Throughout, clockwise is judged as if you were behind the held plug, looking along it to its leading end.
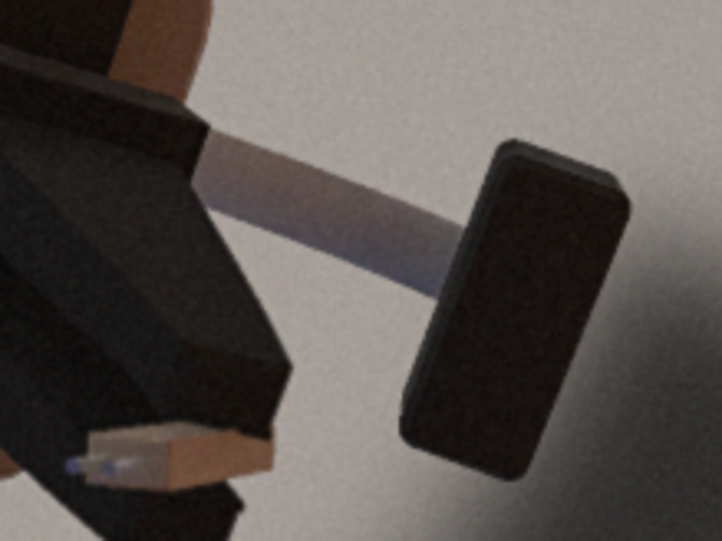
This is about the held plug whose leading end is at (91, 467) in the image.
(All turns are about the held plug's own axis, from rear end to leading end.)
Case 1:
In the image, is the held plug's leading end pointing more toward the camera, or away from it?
toward
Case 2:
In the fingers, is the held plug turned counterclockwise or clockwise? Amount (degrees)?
clockwise, 21°
